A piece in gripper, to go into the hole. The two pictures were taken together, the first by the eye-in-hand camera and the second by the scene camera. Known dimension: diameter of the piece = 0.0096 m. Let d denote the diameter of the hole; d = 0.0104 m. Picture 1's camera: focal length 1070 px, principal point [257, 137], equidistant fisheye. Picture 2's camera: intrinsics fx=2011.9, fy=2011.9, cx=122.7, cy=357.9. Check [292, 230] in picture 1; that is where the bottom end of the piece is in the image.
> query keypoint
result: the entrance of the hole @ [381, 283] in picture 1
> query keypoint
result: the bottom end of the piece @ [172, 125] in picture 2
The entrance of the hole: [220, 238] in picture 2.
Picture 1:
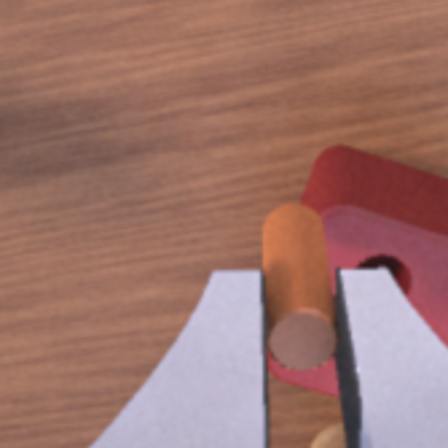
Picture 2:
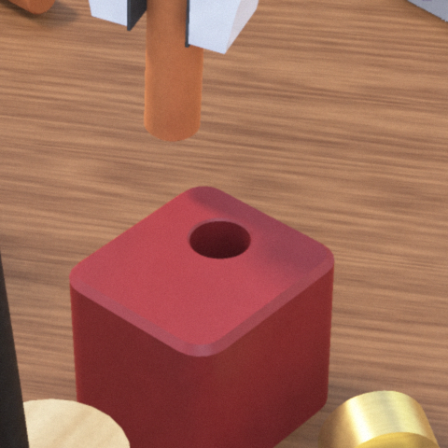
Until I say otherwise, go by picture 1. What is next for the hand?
Tilt the piece's rear end 4 deg to the left and 3 deg nearer to the camera, pivoting on its tip. Move the piece 14 mm to the right and 15 mm further from the camera. Then push it straight in.
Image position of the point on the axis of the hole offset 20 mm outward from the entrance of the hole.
[387, 340]
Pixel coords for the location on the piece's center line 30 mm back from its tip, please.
[301, 329]
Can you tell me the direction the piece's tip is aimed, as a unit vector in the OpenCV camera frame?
[-0.01, -0.36, 0.93]
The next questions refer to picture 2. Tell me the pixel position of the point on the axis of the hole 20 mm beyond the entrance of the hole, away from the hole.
[220, 140]
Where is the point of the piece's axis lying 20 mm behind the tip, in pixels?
[175, 30]
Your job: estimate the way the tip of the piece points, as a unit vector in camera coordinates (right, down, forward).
[-0.01, 0.70, 0.72]
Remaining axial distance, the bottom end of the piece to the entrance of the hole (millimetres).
10 mm
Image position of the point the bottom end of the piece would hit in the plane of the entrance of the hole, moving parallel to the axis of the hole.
[172, 171]
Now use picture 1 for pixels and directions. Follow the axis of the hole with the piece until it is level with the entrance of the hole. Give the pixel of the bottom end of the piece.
[294, 206]
